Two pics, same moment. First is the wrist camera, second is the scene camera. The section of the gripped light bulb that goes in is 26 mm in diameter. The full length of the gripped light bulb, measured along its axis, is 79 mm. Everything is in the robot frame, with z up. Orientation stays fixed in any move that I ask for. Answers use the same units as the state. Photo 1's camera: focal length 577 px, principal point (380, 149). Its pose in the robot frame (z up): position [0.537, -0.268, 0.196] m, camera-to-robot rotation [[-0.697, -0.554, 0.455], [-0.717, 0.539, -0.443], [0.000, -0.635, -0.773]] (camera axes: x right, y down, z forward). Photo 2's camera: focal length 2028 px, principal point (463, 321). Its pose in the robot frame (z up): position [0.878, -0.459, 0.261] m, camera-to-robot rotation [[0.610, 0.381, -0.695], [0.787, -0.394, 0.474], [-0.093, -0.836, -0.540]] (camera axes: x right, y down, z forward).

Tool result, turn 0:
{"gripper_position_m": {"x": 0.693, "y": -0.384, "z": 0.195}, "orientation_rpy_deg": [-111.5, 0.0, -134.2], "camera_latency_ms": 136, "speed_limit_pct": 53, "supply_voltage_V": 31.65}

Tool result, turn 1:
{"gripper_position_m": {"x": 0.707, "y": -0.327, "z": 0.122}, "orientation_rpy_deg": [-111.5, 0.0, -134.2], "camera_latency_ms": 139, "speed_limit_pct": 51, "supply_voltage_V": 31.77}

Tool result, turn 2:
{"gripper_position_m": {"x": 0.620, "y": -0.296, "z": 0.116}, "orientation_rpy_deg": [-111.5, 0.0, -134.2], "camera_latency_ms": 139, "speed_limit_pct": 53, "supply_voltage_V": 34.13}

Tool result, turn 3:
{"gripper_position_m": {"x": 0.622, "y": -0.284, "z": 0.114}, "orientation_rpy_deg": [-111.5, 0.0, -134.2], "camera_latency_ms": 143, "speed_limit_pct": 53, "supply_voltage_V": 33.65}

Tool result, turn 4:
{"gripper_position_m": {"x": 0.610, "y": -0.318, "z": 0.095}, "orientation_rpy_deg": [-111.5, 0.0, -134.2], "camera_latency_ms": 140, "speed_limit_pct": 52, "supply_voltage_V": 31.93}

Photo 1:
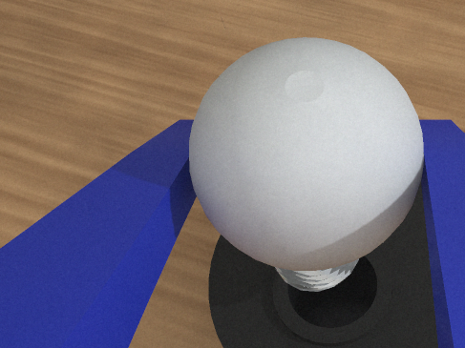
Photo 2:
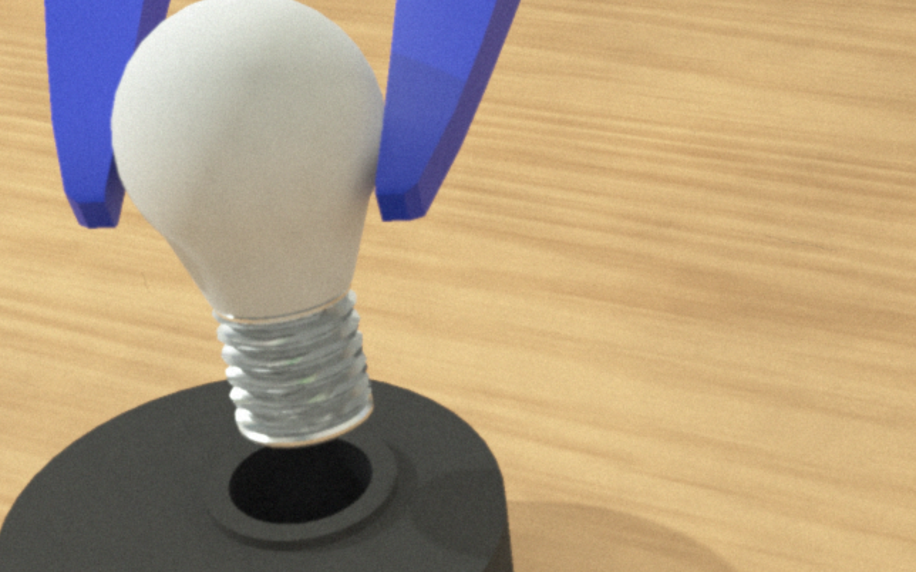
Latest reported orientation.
[-111.5, 0.0, -134.2]
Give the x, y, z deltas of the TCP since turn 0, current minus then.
{"x": -0.083, "y": 0.066, "z": -0.100}
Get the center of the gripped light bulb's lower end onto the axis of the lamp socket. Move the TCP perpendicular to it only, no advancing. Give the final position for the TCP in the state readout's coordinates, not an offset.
{"x": 0.605, "y": -0.319, "z": 0.095}
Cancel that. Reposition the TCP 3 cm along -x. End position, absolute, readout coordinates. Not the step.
{"x": 0.580, "y": -0.318, "z": 0.095}
